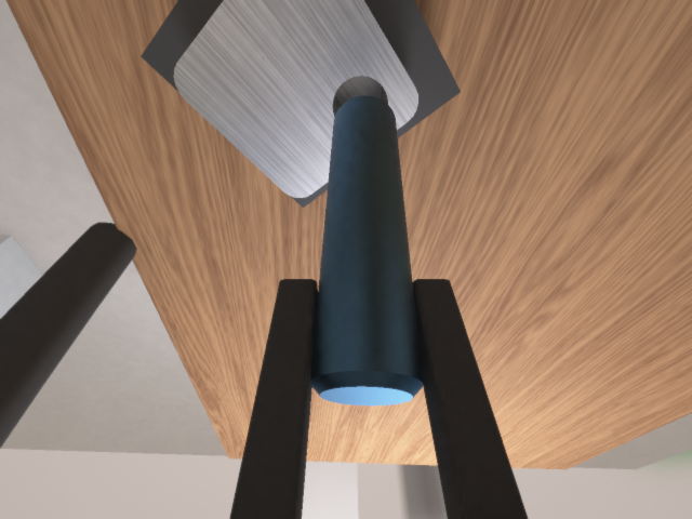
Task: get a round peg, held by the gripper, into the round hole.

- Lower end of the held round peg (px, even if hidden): (364, 123)
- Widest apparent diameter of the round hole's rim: 59 px
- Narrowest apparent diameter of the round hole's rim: 55 px
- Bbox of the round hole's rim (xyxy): [332, 75, 388, 135]
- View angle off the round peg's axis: 32°
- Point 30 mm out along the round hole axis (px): (363, 133)
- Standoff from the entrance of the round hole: 38 mm
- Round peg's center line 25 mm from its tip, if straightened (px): (368, 155)
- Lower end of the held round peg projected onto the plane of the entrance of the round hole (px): (360, 90)
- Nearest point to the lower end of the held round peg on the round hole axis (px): (364, 142)
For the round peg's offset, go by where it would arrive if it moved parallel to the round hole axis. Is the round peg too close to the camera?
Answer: Yes.
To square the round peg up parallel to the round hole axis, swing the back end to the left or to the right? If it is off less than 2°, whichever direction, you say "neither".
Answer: Right
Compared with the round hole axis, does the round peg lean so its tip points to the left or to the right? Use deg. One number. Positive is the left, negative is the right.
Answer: -4
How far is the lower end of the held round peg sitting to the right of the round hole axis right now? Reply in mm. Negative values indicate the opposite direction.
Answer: +1
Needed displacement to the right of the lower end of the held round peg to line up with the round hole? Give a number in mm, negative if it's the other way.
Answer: -1
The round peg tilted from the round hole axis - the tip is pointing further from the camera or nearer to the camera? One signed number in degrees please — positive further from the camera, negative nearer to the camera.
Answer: -12
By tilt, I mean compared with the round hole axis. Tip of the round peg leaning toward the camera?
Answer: Yes
